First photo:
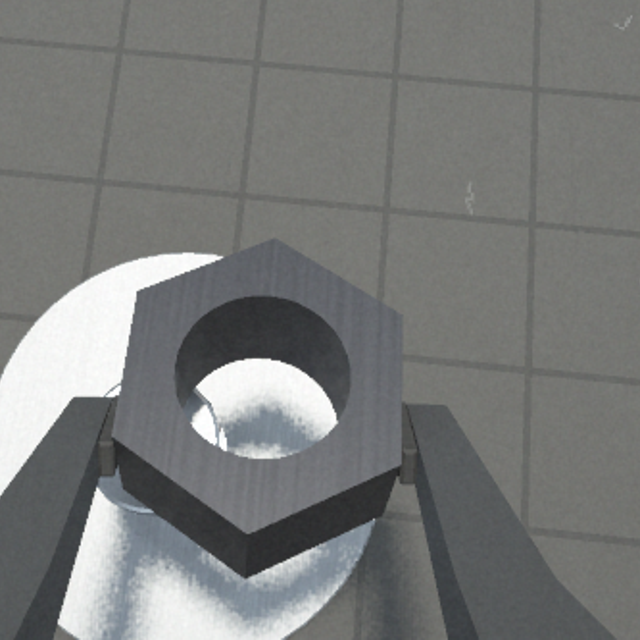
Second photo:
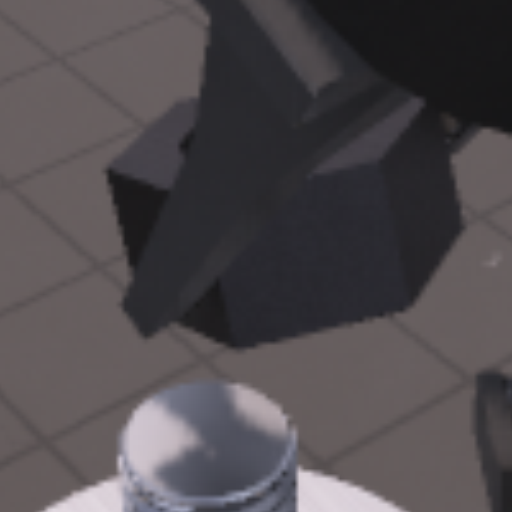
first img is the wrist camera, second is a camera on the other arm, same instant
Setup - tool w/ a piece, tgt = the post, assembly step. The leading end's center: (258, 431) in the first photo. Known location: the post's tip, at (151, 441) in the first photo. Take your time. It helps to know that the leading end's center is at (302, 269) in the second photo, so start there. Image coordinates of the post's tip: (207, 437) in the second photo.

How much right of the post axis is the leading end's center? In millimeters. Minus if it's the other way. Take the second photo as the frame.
13.2
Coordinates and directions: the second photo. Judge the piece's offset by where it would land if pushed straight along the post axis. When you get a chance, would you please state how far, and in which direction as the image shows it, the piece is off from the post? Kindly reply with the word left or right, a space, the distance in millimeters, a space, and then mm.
right 13.2 mm
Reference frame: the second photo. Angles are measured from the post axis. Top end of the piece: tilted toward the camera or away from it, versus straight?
Away
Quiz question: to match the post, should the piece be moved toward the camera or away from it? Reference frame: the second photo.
Toward it
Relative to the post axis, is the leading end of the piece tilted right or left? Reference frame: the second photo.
Right
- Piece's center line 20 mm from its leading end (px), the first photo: (262, 374)
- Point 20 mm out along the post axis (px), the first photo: (139, 431)
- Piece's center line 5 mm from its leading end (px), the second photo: (295, 235)
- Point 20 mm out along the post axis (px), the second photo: (202, 319)
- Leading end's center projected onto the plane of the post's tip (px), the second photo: (303, 371)
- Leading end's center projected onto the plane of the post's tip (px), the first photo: (258, 440)
